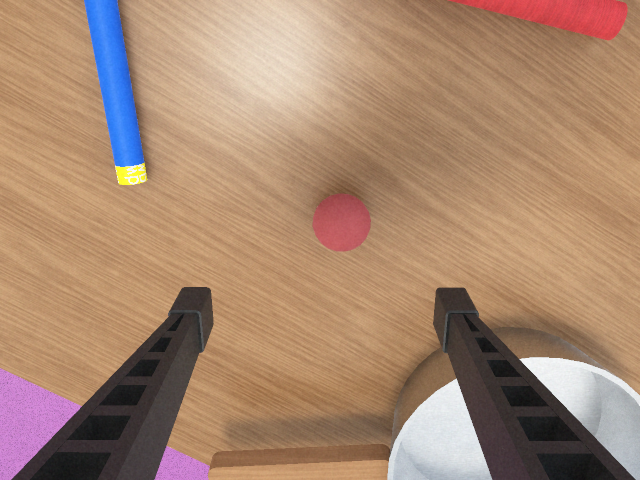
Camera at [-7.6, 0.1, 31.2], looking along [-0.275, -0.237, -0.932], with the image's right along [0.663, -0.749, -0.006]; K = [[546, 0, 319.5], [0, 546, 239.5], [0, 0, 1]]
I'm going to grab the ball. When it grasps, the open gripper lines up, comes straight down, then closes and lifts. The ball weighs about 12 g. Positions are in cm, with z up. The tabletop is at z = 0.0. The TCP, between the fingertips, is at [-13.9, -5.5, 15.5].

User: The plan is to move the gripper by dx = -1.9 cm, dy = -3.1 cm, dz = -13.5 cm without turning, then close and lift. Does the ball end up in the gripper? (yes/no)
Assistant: no

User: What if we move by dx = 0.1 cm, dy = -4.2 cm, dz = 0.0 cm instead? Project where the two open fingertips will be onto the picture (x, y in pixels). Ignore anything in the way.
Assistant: [311, 376] and [521, 376]

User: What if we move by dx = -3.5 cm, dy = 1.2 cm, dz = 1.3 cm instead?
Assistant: [106, 376] and [334, 376]

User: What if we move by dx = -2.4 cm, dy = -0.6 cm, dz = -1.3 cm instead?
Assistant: [193, 343] and [391, 343]

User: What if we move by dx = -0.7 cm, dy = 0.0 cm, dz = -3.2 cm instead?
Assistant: [216, 279] and [404, 279]

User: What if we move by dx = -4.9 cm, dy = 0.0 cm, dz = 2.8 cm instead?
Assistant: [96, 458] and [333, 459]

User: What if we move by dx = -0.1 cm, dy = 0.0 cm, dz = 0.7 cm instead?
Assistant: [207, 318] and [436, 318]

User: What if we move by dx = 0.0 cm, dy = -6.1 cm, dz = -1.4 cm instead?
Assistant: [348, 385] and [541, 385]
